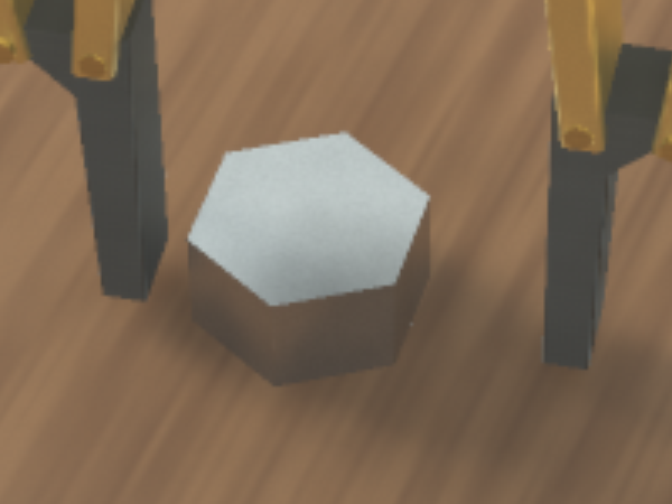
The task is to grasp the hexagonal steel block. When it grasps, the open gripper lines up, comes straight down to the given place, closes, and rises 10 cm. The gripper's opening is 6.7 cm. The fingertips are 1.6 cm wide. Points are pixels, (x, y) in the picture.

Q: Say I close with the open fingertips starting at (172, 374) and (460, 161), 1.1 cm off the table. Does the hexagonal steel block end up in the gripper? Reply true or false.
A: true
